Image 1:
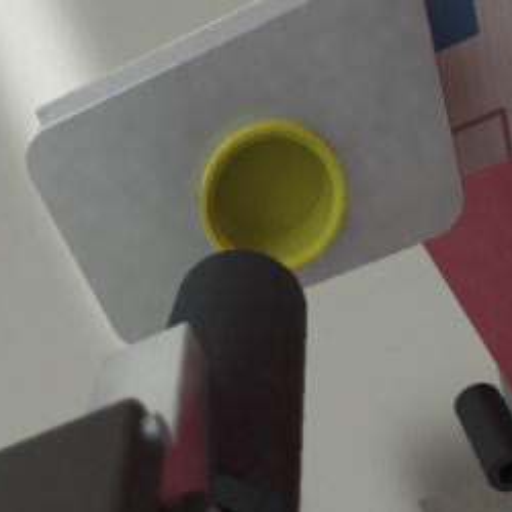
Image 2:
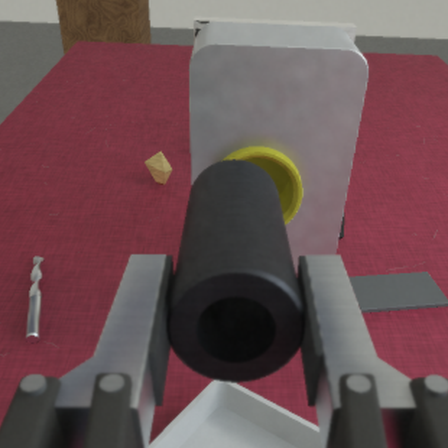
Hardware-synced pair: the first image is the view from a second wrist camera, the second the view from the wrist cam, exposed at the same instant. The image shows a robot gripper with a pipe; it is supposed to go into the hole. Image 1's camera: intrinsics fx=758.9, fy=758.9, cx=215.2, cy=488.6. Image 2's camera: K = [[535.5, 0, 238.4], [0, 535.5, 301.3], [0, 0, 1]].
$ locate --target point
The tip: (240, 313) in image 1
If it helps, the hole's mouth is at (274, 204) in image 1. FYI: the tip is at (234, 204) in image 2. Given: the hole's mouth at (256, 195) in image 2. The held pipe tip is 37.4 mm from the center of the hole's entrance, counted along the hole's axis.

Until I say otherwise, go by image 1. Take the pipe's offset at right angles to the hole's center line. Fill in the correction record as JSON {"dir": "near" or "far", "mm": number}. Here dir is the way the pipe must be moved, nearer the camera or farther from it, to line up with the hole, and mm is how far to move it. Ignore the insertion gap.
{"dir": "near", "mm": 14}

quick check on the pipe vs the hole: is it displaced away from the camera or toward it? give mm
away from the camera, 14 mm

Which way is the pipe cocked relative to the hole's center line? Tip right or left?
Right

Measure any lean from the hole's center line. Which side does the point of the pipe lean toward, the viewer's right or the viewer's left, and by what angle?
The viewer's right, 7°

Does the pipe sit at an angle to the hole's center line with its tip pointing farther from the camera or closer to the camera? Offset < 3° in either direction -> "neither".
neither
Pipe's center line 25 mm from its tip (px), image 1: (231, 364)
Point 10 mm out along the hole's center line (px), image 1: (276, 216)
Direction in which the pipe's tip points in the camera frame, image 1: [0.11, -0.65, 0.75]
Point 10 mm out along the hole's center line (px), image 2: (256, 206)
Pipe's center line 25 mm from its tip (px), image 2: (234, 231)
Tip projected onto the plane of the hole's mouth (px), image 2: (233, 162)
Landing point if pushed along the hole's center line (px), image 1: (236, 258)
